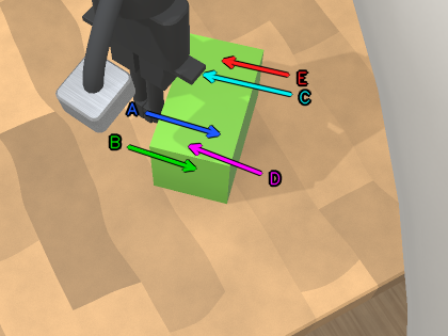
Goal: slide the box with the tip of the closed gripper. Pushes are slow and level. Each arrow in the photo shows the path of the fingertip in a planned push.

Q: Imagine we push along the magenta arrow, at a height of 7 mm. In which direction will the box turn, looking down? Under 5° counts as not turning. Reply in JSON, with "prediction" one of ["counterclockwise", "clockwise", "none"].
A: {"prediction": "clockwise"}
